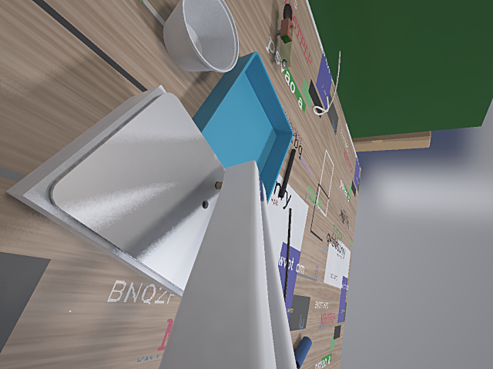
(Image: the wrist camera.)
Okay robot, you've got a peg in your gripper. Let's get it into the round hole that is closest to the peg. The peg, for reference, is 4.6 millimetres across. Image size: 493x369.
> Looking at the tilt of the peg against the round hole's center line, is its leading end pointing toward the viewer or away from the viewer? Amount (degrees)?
Hard to tell from this view: probably between 37.0° toward and 6.0° away. I'd look again from closer, or from another side.
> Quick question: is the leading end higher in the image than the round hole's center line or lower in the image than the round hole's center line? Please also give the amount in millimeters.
Lower, 0.1 mm
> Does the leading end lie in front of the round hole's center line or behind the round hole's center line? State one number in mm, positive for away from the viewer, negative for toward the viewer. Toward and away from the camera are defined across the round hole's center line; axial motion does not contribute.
0.0
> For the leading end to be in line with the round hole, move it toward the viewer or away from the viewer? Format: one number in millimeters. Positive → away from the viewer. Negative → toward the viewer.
0.0
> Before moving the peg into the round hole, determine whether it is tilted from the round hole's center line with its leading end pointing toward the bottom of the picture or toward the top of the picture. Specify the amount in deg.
Hard to tell from this view: somewhere between 15.0° up and 28.0° down. I'd look again from closer, or from another side.
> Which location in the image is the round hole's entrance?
(217, 185)
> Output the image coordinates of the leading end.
(218, 185)
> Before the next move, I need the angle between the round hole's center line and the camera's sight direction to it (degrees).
46.8°
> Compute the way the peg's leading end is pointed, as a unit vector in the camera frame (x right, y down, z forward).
[-0.86, -0.02, 0.51]
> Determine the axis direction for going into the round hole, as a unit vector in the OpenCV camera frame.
[-0.81, -0.02, 0.59]
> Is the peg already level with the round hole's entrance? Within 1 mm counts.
Yes
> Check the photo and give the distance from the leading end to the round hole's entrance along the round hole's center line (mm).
0.3 mm
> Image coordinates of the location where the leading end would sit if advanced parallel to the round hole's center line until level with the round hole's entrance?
(217, 185)
